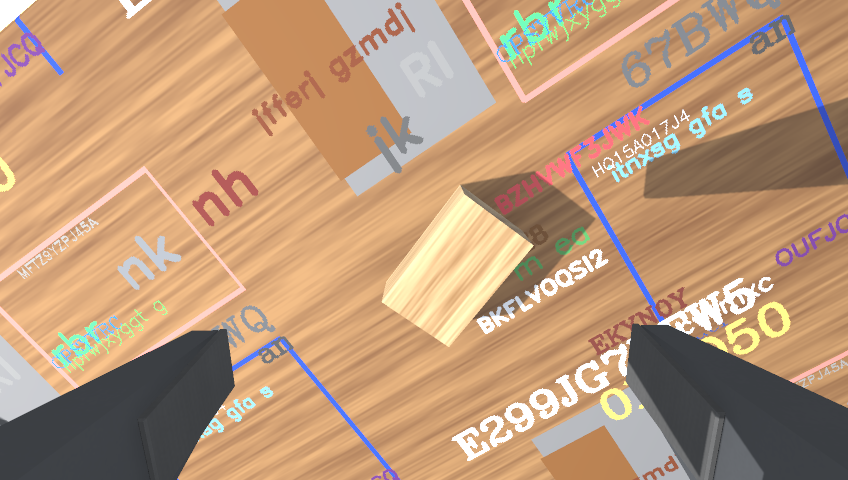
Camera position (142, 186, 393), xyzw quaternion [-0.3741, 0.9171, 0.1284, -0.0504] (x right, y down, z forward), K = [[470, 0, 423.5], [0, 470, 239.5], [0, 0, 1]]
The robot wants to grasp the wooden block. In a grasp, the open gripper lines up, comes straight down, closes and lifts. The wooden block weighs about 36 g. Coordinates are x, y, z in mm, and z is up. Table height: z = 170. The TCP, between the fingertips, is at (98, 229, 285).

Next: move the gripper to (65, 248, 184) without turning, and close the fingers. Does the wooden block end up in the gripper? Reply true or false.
false

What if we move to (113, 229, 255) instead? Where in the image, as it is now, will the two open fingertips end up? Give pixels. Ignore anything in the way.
(232, 280) and (559, 275)

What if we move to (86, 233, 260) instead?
(287, 350) and (612, 346)

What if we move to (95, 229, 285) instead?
(242, 366) and (636, 361)

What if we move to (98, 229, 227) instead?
(292, 278) and (564, 275)
